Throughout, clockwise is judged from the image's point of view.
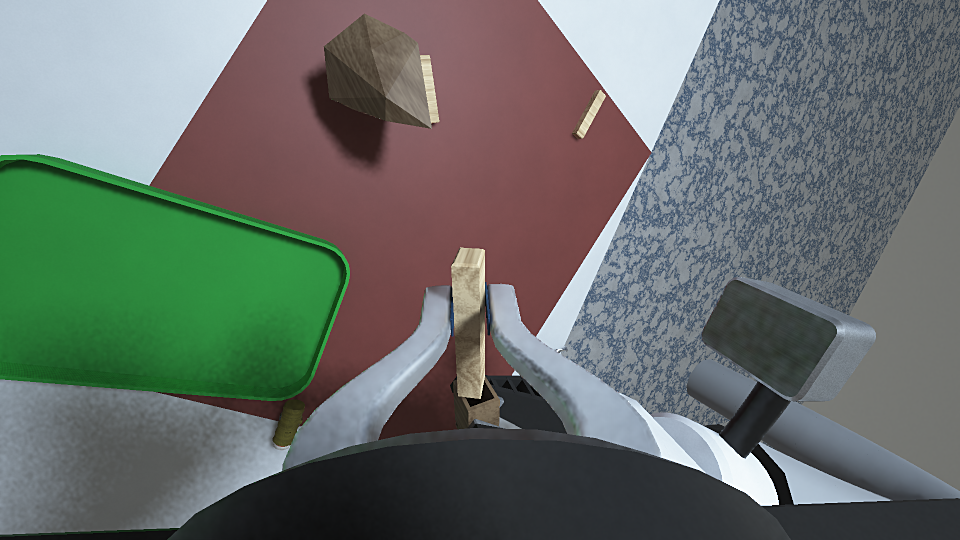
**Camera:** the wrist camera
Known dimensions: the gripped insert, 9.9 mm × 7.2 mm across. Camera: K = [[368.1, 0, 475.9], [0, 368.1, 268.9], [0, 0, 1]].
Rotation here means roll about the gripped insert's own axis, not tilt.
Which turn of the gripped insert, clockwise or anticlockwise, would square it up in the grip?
anticlockwise
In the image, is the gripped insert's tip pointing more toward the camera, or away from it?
away
